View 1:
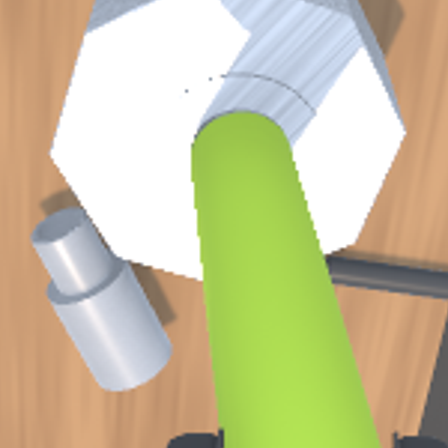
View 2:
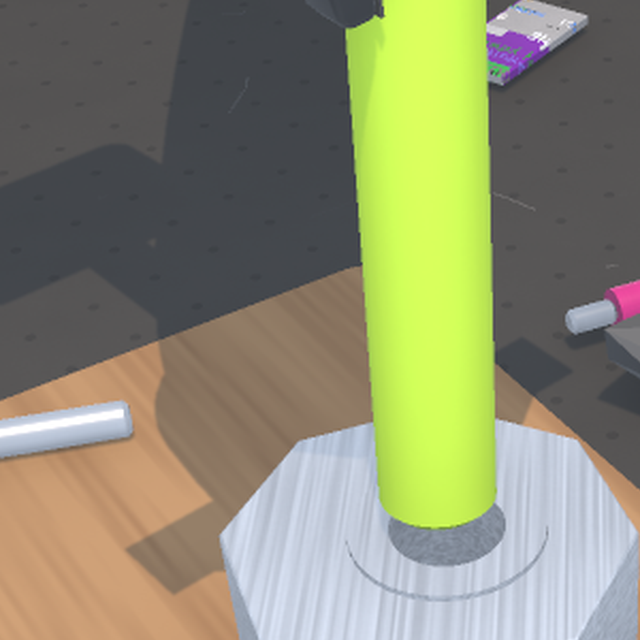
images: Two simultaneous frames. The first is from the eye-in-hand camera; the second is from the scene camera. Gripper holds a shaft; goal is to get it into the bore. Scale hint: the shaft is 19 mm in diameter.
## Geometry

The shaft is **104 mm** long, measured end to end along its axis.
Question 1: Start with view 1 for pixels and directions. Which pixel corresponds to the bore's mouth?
(240, 154)

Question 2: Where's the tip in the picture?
(240, 155)

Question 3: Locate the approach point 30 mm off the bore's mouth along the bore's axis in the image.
(241, 238)

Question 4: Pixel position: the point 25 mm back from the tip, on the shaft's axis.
(252, 216)

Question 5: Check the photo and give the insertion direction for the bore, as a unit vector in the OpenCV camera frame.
[-0.03, -0.53, 0.85]

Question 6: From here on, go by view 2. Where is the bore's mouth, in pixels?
(447, 526)

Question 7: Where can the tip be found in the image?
(438, 502)

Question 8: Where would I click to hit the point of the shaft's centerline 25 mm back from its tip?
(432, 370)

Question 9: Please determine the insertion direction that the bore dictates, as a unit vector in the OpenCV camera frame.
[0.01, 0.73, 0.68]

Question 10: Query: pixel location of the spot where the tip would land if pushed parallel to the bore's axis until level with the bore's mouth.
(439, 520)

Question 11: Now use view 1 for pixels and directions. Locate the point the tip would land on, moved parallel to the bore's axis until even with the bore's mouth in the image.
(239, 145)

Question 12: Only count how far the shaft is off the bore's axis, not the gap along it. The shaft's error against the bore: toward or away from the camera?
Toward

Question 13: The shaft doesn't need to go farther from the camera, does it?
Yes, it does.

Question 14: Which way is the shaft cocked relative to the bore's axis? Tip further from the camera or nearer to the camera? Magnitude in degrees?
3° further

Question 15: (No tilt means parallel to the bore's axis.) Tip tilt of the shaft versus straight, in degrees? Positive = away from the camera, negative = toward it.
+3°

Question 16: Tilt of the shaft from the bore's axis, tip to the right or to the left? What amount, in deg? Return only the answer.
5° left

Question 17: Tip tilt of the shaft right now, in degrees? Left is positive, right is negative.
+5°
